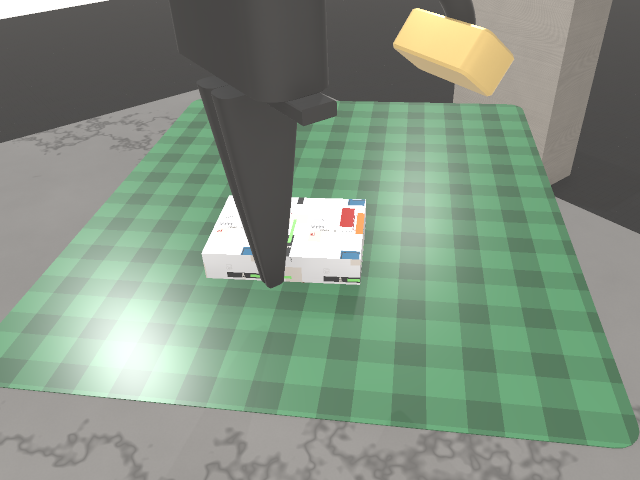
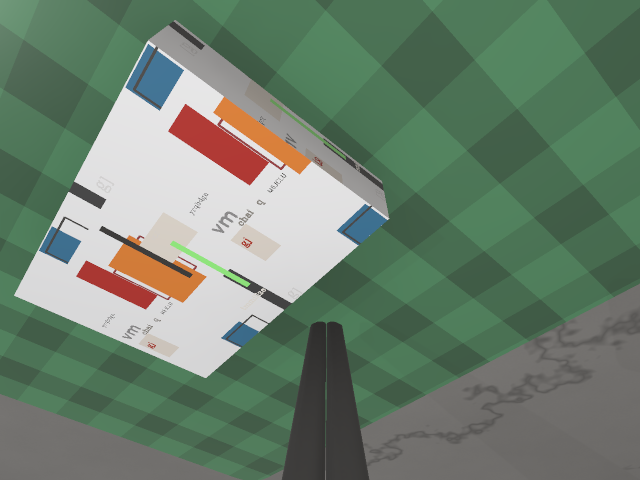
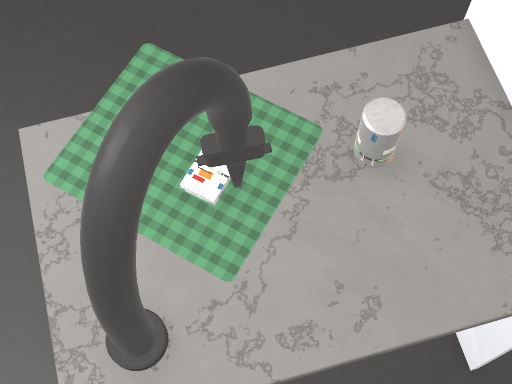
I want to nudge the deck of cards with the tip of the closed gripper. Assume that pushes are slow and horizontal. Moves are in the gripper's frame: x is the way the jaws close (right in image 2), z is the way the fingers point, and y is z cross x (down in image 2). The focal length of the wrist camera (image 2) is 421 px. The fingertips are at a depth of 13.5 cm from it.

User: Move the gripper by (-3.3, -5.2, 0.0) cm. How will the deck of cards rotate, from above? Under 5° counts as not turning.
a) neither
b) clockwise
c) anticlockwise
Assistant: c
